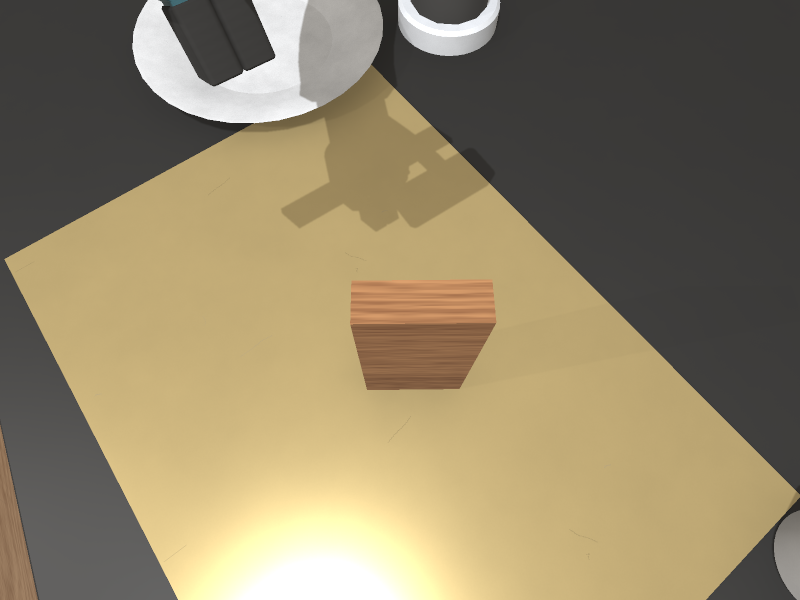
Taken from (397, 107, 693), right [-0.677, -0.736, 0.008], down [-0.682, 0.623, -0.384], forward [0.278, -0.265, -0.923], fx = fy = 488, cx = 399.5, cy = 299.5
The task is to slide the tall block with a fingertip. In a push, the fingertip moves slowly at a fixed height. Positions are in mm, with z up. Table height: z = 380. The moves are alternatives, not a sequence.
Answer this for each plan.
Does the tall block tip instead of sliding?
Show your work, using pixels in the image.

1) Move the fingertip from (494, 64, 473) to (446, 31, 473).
Center of mass: (416, 346)
Path: (328, 283) to (443, 307)
The push is 93 mm up, and the edge of the base is 11 mm past the center of mass.
Tipping takes table friction over about 0.1, and most tables have more.
Answer: Yes.

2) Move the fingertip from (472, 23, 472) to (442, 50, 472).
Center of mass: (416, 346)
Path: (418, 262) to (421, 338)
The push is 92 mm up, and the edge of the base is 10 mm past the center of mass.
Tipping takes table friction over about 0.1, and most tables have more.
Answer: Yes.
